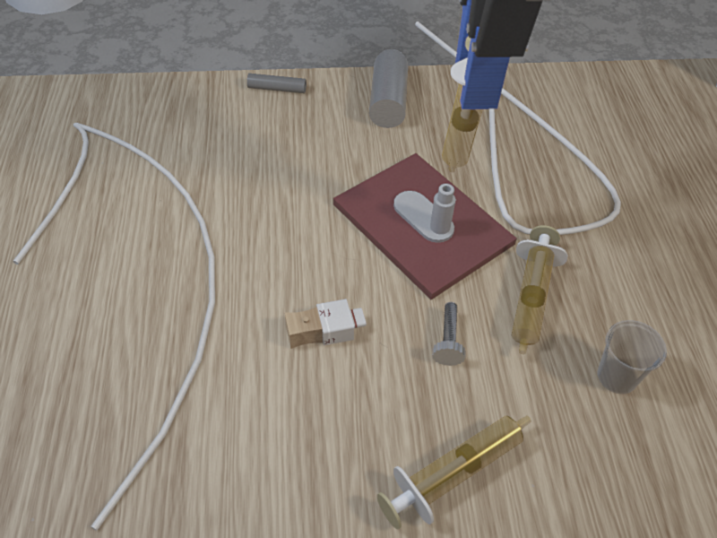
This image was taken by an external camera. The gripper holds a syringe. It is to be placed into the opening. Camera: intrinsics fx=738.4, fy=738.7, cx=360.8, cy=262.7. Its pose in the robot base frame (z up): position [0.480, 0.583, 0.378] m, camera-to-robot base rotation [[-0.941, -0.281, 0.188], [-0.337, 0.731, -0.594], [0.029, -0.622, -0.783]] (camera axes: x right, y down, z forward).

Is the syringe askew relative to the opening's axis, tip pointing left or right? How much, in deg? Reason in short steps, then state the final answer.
Tip at (451, 170)
30 mm back along its center line: (461, 134)
If it were straight, that would be at (458, 133)
The difference has a component of 3.1 px right
At about 1.72 px/mm, that's 3.1 / 1.72 = 1.8 mm
Its top leans asin(1.8 / 30) = 3° that way, so its tip points left
So: left, 3 degrees

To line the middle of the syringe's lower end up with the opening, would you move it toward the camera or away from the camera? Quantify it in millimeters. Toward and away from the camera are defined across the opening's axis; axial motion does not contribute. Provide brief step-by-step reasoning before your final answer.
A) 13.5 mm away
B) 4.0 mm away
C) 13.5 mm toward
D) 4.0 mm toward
Tip at (451, 170), opening at (446, 188)
Gap along the axis ≈ 12.8 mm
Pushed straight in, it lands at (449, 184)
Its miss has a component of 4.5 px away from the camera
Scale that way ≈ 1.13 px/mm
Offset = 4.5 / 1.13 = 4.0 mm
So: D

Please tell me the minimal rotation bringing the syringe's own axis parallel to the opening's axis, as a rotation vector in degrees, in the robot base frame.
[2, 4, 0]

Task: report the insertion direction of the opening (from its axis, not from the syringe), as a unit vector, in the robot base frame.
[0.00, 0.00, -1.00]

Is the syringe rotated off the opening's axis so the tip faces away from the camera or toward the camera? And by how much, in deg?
away, 2 degrees

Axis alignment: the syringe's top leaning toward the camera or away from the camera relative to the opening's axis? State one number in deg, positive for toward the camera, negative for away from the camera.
2

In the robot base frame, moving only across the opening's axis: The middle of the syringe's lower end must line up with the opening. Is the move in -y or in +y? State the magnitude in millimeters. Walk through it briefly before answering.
Move right ≈ -1.1 mm, along [-0.99, -0.15, 0.00]
Move away from the camera ≈ -4.0 mm, along [0.15, -0.99, 0.00]
y: -1.1 × -0.15 + -4.0 × -0.99 = 4.1 mm
So: +y, 4.1 mm

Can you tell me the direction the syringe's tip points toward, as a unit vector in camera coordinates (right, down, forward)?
[-0.08, 0.58, 0.81]

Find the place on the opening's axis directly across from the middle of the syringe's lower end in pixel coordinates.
(449, 174)
